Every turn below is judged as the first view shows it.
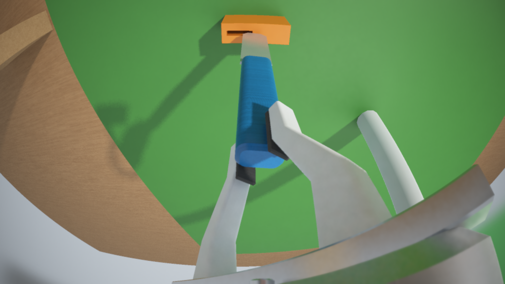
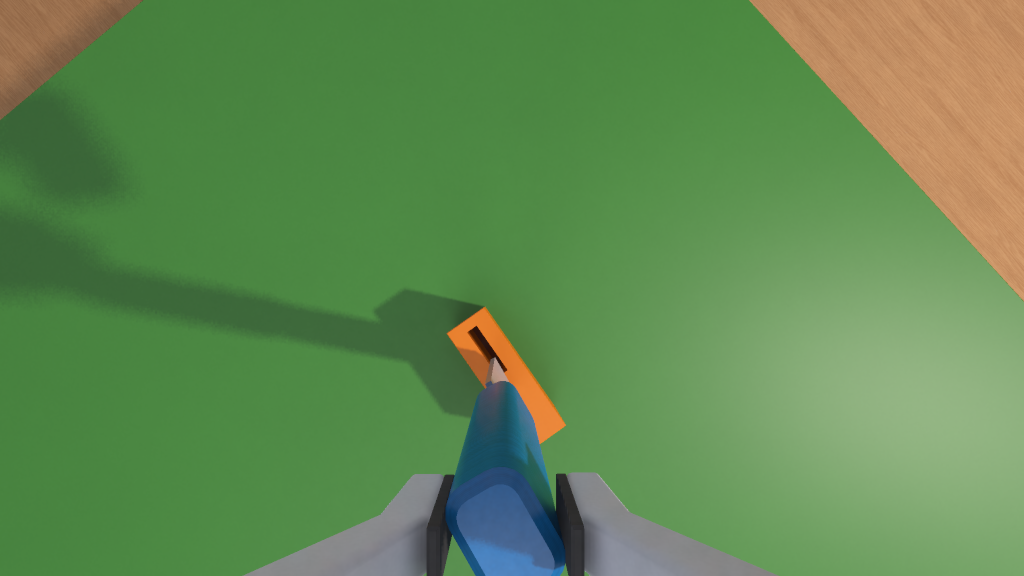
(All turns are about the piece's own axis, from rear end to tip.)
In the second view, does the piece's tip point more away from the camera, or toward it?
away
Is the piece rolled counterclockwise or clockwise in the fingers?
counterclockwise
